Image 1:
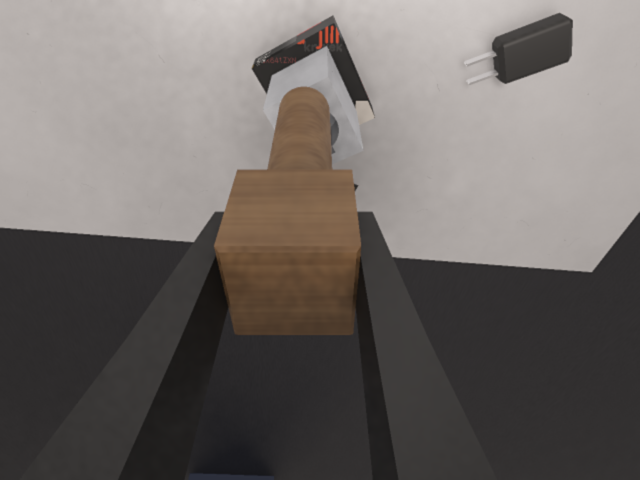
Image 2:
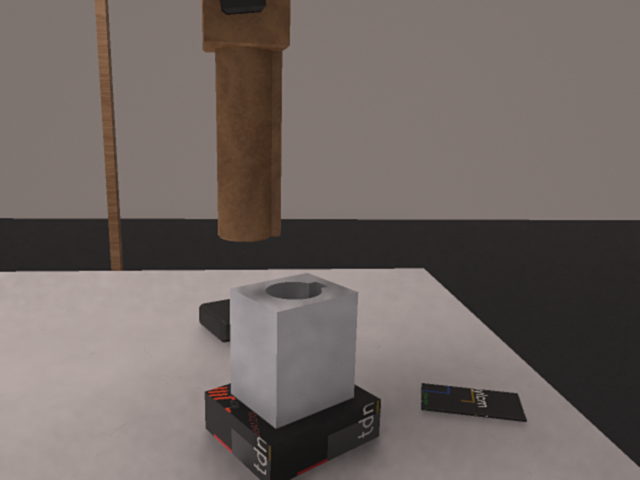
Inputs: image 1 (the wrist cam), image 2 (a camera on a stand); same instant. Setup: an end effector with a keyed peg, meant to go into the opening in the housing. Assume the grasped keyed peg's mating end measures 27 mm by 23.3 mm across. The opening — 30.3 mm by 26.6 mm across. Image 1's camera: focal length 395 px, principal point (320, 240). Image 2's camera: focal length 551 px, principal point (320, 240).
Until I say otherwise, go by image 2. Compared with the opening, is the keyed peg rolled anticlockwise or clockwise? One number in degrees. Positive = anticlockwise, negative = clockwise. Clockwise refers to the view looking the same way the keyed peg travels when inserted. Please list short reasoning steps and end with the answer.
Across its tip, its midline runs from (216, 236) to (273, 235)
Matched to the opening, that would run from (219, 239) to (268, 232)
So it's rolled about 27° clockwise
Answer: -27
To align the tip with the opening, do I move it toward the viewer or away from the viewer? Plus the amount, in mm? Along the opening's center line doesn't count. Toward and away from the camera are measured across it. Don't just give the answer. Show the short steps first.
Image 2: tip at (245, 236), opening at (293, 290)
Image 1: tip at (304, 111), opening at (314, 131)
Let g be the gap along the axis, d the offset away from image 2's camera, and s the offset to the right in image 2
s ≈ -22.3 mm
In image 2 it looks 23.5 mm out along the axis: 0.95 g + 0.31 d + 0.01 s = 23.5
In image 1 it looks -5.0 mm across the axis (right is positive): 0.99 d - 0.1 s = -5.0
Solving: g = 27.4 mm, d = -7.3 mm
Answer: Away, 7.3 mm
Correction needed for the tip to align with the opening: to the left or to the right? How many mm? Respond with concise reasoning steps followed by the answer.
Tip at (245, 236), opening at (293, 290)
Gap along the axis ≈ 27.5 mm
Pushed straight in, it lands at (245, 295)
Its miss has a component of 48.6 px to the left
Scale that way ≈ 2.18 px/mm
Offset = 48.6 / 2.18 = 22.3 mm
Answer: Right, 22.3 mm
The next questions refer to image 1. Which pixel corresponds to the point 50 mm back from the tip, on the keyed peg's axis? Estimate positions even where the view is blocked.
(300, 167)
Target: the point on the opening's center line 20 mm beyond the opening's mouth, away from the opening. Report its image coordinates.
(314, 148)
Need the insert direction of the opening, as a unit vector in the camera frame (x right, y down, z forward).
[0.00, -0.66, 0.75]
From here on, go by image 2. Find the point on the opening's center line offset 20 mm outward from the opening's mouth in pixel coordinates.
(294, 248)
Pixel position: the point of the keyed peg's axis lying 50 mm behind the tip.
(244, 120)
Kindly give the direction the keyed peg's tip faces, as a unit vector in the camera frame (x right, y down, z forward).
[-0.02, 0.97, 0.22]
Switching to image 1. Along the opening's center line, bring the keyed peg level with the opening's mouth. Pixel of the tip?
(306, 89)
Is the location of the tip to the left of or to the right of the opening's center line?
Left
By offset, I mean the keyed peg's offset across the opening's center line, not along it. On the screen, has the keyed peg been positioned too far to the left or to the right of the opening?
It has been positioned too far to the left.
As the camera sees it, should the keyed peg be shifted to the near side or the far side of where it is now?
the far side
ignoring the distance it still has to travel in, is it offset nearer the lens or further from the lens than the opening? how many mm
nearer the lens, 22.7 mm
